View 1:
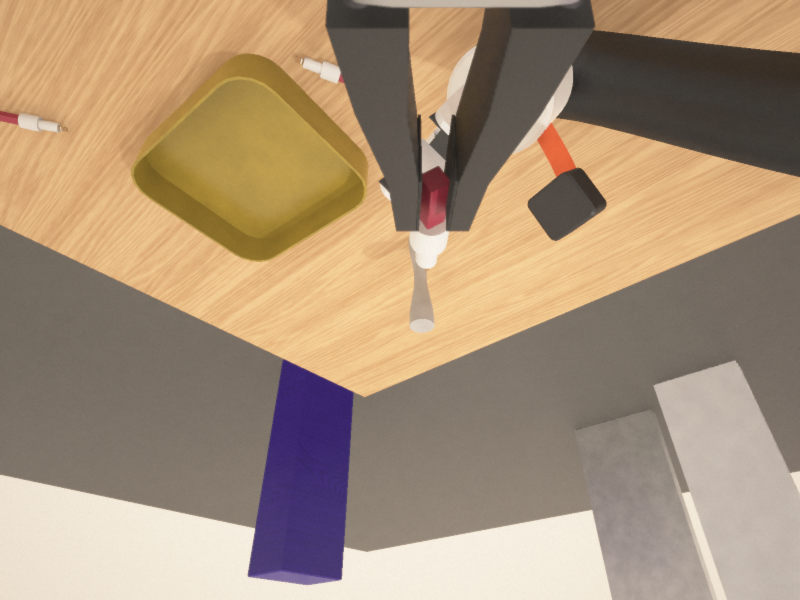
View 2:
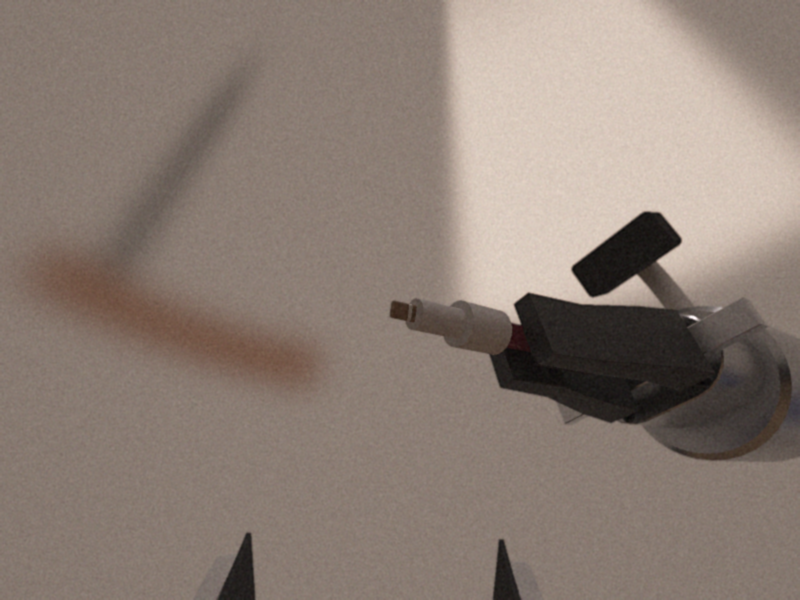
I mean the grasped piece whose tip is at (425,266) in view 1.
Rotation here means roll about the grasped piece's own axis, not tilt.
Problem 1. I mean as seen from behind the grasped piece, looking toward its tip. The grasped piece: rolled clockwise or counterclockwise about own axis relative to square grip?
counterclockwise
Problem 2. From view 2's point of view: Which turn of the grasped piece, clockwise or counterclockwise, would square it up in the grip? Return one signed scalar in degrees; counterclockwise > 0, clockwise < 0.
31
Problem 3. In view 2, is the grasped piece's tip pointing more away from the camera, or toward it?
toward
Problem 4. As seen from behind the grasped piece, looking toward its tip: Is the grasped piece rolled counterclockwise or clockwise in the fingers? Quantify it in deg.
counterclockwise, 31°
